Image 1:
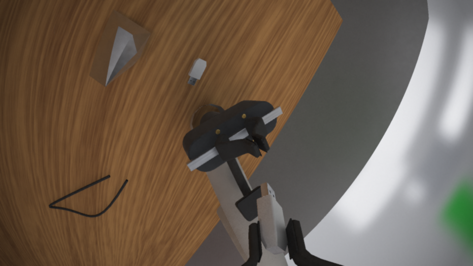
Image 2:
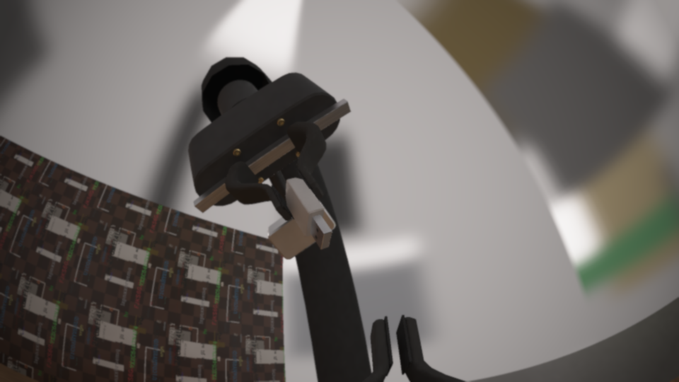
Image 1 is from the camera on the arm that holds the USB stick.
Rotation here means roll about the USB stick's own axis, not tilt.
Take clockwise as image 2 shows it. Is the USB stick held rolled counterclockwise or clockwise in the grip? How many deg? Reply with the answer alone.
Clockwise, 30°

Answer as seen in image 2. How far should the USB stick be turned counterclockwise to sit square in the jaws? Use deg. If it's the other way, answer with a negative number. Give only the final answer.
+30

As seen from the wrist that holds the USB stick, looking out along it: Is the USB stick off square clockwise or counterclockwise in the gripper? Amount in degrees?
Counterclockwise, 30°
